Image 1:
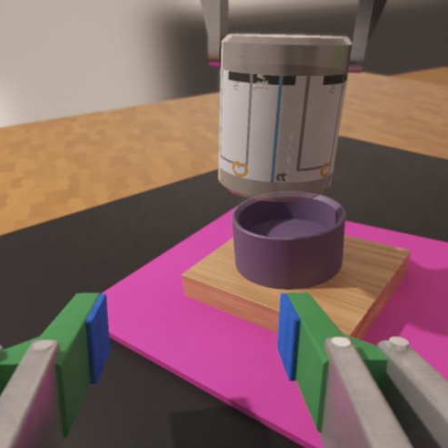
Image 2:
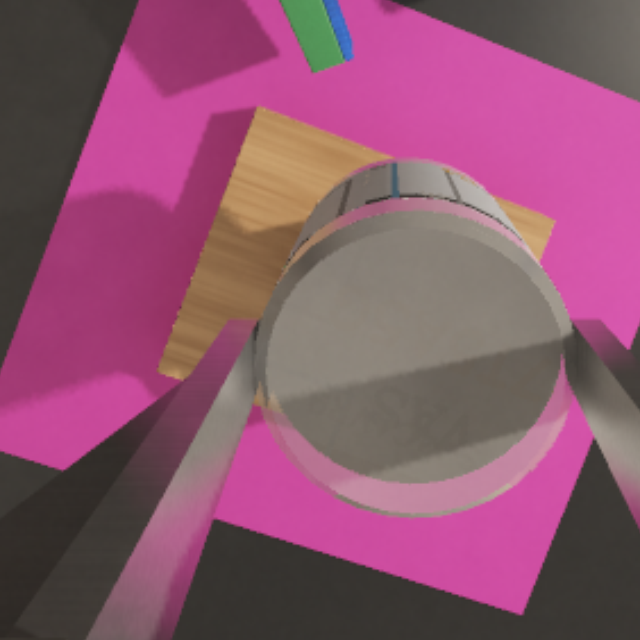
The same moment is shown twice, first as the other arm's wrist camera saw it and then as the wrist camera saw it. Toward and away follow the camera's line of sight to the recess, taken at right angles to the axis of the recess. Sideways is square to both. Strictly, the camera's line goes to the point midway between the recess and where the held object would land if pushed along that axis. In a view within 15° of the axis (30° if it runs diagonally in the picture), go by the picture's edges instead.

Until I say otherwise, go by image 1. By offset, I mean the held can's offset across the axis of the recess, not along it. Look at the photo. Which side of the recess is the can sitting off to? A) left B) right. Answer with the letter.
A

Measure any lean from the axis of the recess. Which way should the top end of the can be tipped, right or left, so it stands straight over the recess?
It should be tipped left.

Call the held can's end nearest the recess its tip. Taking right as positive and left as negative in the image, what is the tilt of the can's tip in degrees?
-6°

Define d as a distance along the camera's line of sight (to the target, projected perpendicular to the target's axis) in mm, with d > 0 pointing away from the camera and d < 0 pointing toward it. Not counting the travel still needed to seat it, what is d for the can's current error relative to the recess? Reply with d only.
-20.9

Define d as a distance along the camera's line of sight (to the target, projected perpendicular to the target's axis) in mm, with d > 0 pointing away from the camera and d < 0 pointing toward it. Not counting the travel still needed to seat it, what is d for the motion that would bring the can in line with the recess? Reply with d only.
20.9

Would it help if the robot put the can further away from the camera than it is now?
Yes

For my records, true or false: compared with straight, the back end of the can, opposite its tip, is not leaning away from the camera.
False

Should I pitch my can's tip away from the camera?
Yes.

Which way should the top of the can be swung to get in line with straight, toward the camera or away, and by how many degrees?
Toward the camera, 3°
